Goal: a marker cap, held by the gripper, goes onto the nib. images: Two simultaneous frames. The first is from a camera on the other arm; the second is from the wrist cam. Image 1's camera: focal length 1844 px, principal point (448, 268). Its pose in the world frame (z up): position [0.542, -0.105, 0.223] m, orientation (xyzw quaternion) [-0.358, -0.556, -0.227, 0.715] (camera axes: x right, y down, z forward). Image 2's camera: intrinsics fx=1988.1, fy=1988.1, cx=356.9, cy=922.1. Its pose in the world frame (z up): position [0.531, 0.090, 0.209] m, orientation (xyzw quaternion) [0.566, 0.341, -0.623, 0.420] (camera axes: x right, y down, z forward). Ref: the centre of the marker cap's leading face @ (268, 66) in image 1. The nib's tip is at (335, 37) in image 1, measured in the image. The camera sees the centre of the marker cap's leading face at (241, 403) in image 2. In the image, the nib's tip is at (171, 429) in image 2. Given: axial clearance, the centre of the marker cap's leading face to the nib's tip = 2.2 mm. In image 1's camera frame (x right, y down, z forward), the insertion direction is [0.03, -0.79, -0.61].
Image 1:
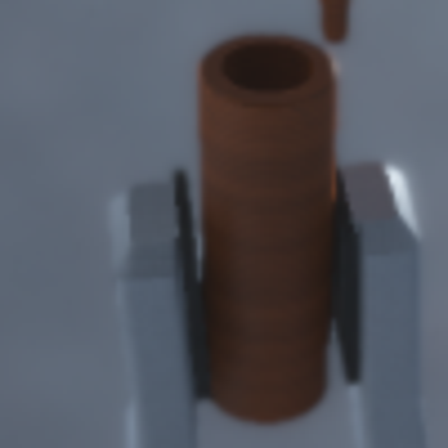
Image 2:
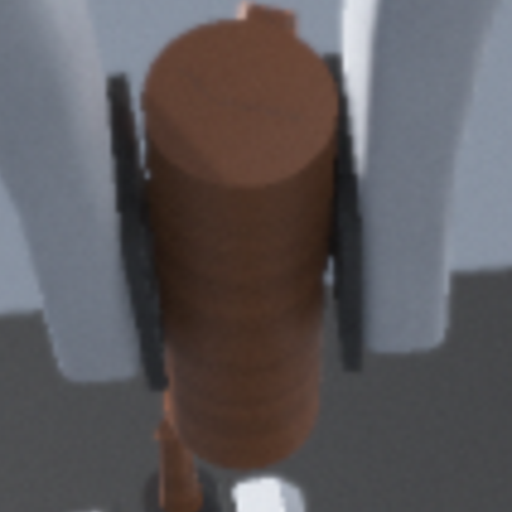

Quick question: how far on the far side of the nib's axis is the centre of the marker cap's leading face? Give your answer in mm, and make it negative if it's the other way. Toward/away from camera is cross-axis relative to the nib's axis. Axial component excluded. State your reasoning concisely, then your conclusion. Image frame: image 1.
Image 1: leading end at (268, 66), nib at (335, 37)
Image 2: leading end at (241, 403), nib at (171, 429)
Let g be the gap along the axis, d the offset away from image 1's camera, and s the offset to the right in image 1
s ≈ -4.8 mm
In image 1 it looks 2.1 mm out along the axis: 0.86 g - 0.51 d - 0.01 s = 2.1
In image 2 it looks 1.2 mm out along the axis: 0.49 g + 0.87 d - 0.06 s = 1.2
Solving: g = 2.3 mm, d = -0.2 mm
=> -0.2
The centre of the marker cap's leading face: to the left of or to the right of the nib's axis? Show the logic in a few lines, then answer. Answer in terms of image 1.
Leading end at (268, 66), nib at (335, 37)
Gap along the axis ≈ 2.2 mm
Pushed straight on, it lands at (267, 40)
Its miss has a component of 67.9 px left
Scale that way ≈ 14.03 px/mm
Offset = 67.9 / 14.03 = 4.8 mm
=> left
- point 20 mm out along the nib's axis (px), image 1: (335, 258)
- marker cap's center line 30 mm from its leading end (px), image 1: (266, 379)
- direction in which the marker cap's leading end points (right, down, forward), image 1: [0.06, -0.79, -0.61]
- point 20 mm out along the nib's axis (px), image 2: (149, 257)
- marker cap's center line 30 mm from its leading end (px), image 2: (239, 106)
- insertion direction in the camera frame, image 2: [-0.02, 0.26, 0.97]
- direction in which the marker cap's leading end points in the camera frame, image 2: [-0.05, 0.26, 0.96]
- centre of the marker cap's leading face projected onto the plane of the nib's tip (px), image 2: (242, 419)
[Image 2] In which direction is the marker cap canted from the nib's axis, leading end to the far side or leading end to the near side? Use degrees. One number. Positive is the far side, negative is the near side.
0
